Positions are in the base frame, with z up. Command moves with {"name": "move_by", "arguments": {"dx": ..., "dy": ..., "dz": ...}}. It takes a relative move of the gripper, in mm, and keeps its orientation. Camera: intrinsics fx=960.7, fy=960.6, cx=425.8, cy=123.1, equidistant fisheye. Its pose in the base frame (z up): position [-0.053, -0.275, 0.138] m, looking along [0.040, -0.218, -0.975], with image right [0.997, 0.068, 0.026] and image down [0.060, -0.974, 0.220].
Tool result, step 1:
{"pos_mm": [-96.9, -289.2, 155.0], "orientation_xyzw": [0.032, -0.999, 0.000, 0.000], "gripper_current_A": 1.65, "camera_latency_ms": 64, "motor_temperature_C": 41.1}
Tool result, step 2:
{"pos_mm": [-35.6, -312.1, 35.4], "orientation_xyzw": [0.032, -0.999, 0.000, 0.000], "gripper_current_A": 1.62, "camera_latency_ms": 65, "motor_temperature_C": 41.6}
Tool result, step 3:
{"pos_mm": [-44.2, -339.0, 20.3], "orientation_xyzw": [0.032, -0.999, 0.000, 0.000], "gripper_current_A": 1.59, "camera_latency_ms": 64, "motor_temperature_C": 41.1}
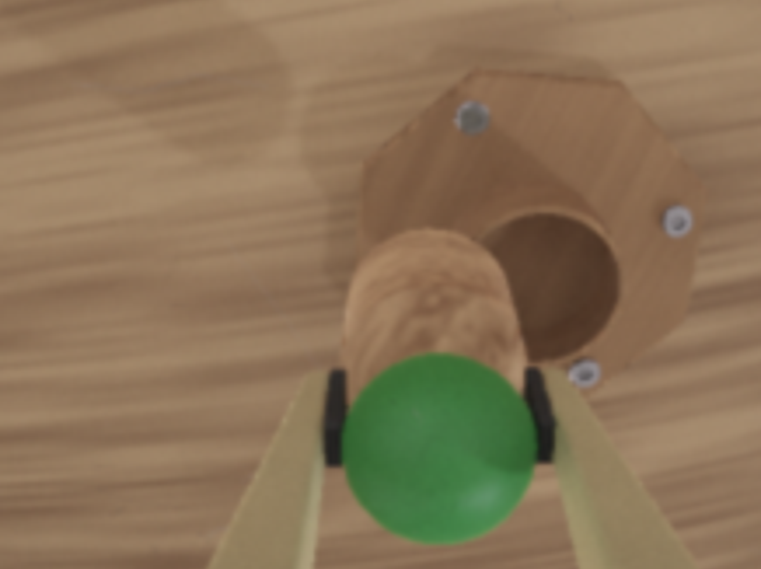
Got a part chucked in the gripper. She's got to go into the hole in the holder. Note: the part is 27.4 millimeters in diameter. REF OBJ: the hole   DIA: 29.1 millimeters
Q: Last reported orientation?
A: [0.032, -0.999, 0.000, 0.000]
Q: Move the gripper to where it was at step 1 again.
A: {"name": "move_by", "arguments": {"dx": -52.7, "dy": 49.8, "dz": 134.7}}
